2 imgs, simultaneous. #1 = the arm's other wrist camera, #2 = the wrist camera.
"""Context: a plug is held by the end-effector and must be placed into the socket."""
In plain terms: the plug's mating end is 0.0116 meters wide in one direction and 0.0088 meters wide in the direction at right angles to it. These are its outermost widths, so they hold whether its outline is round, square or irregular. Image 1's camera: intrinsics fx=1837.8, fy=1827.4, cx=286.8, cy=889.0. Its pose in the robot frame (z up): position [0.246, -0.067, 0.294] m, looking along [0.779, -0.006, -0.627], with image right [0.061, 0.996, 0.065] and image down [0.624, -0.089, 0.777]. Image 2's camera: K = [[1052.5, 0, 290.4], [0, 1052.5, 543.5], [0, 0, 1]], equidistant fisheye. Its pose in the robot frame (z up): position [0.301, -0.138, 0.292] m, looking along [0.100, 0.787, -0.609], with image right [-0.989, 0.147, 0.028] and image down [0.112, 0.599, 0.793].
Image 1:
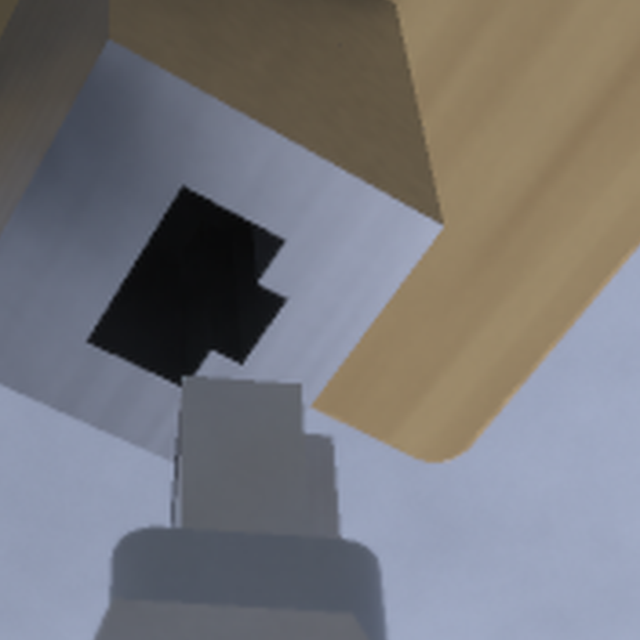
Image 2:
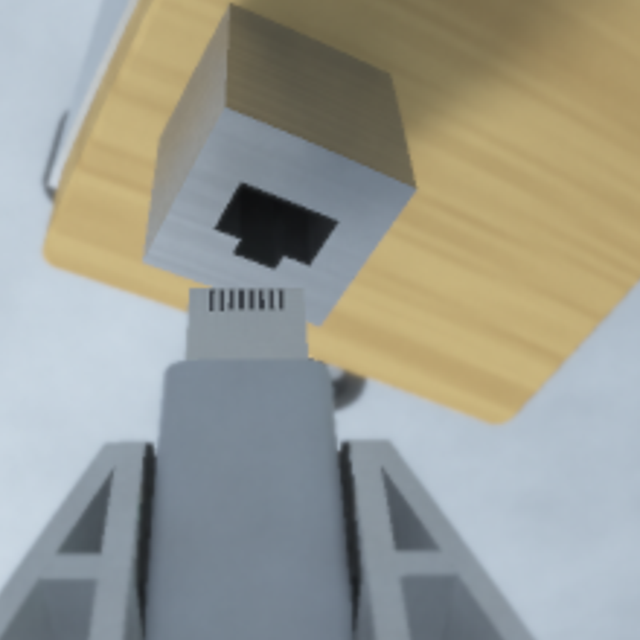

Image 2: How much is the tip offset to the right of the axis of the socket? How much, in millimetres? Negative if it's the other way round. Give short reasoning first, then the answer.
Tip at [246, 311], socket at [276, 225]
Gap along the axis ≈ 11.9 mm
Pushed straight in, it lands at [246, 244]
Its miss has a component of 29.8 px left
Scale that way ≈ 9.0 px/mm
Offset = 29.8 / 9.0 = 3.3 mm
Final answer: -3.3

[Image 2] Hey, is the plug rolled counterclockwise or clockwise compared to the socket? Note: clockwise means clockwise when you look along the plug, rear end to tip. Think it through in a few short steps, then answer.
Across its tip, its midline runs from [190, 312] to [302, 311]
Matched to the socket, that would run from [195, 293] to [296, 330]
So it's rolled about 26° counterclockwise
Final answer: Counterclockwise

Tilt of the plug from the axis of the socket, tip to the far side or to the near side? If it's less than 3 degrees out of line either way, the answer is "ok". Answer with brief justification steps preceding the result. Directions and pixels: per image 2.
If it were straight, the plug would be seen about 40° from end-on
It's seen about 38° from end-on
Its rear end leans 40 - 38 = 2° to the near side, so its tip points to the far side
Final answer: ok
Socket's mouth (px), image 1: [184, 292]
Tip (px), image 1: [232, 461]
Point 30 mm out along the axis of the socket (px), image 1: [202, 632]
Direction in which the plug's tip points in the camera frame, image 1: [-0.03, -0.77, 0.63]
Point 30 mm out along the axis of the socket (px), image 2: [282, 417]
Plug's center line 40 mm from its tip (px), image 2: [249, 631]
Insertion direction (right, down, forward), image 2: [-0.03, -0.79, 0.61]
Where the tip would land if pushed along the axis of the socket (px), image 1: [223, 340]
